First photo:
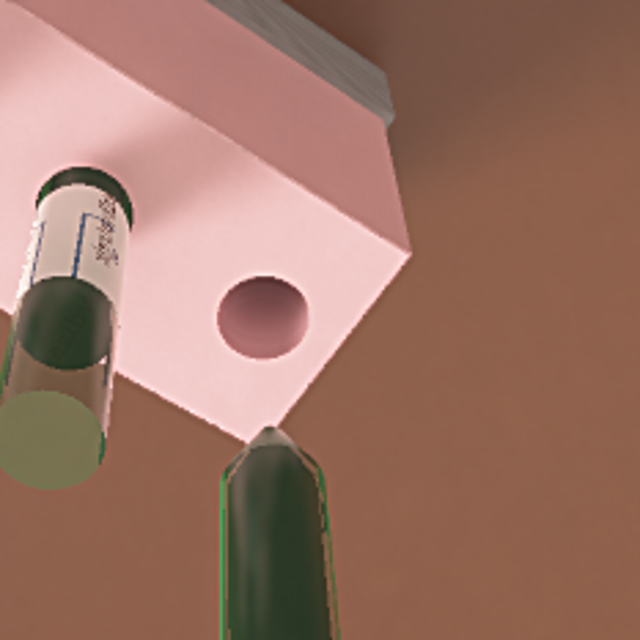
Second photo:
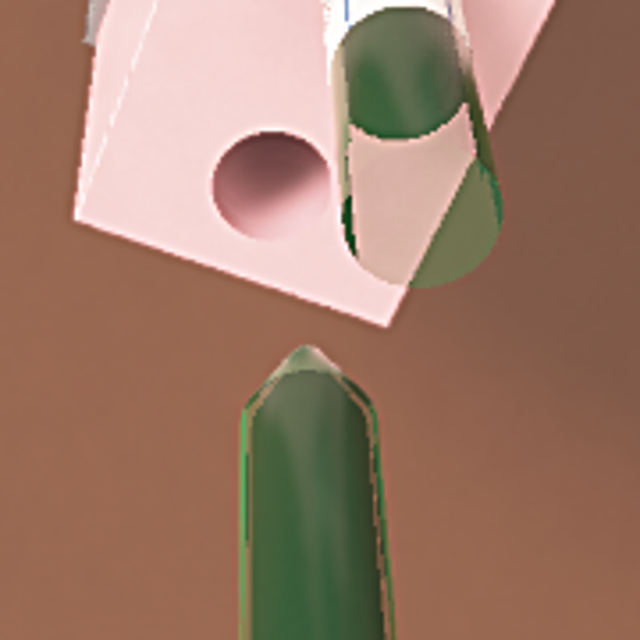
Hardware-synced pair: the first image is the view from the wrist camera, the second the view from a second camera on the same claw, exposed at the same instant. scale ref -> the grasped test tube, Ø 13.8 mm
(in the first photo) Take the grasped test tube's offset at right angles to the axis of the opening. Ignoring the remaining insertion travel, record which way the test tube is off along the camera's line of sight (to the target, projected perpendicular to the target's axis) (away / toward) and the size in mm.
Toward, 3.1 mm

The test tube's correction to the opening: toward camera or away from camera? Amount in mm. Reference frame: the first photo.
Away from camera, 3.1 mm.

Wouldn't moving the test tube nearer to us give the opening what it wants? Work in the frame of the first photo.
No
